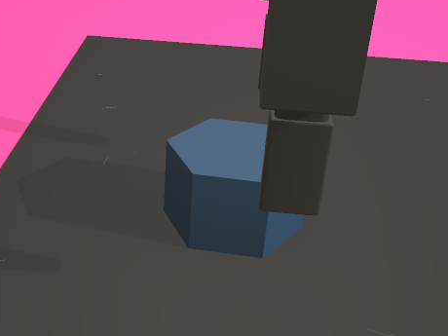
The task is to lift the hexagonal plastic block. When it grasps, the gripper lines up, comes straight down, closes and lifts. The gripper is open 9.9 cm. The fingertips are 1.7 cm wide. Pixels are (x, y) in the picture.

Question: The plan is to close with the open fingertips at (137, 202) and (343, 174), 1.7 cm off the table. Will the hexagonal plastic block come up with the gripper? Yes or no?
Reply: Yes
